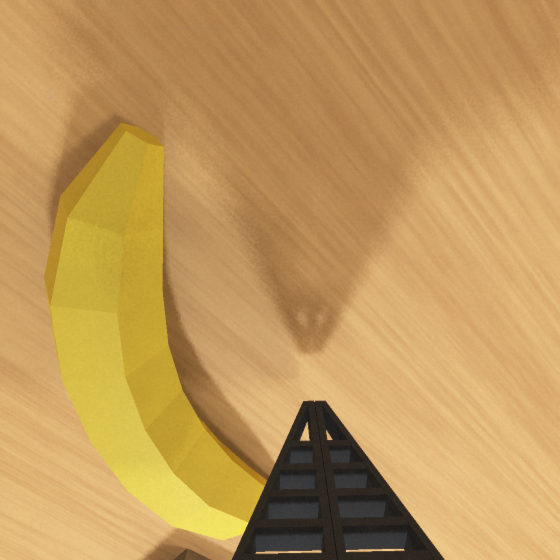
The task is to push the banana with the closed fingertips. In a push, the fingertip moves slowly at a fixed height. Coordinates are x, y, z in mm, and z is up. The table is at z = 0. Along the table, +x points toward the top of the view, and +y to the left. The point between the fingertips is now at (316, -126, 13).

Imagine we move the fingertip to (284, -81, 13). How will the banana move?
It slides, and turns clockwise by about 25° (seen from above).
